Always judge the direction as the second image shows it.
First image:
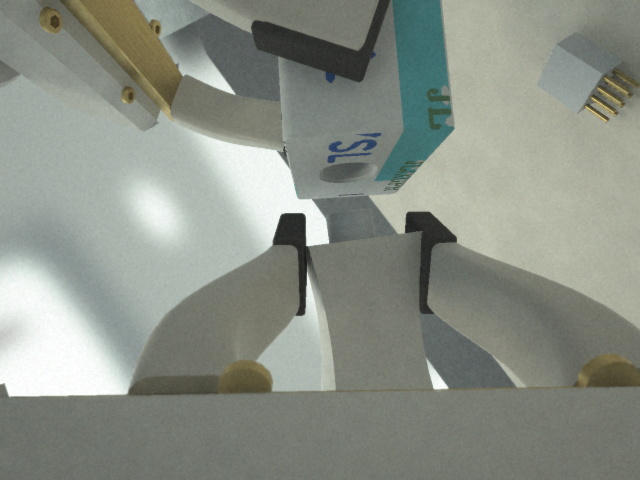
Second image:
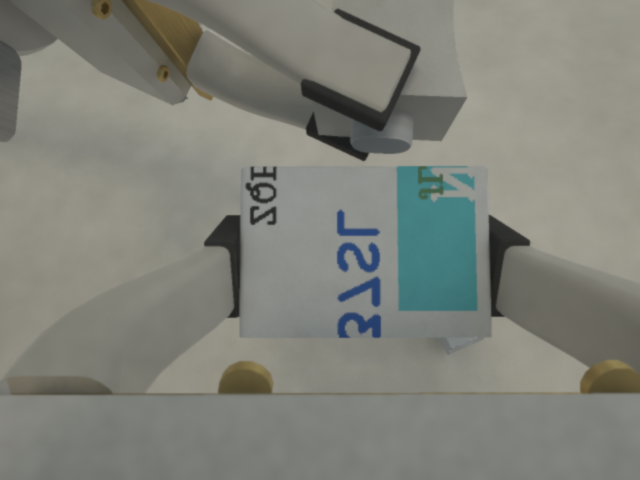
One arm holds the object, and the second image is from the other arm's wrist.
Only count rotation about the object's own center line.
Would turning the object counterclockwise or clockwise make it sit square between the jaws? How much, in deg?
5.5° clockwise
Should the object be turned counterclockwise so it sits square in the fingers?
no
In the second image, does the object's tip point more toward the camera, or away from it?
toward
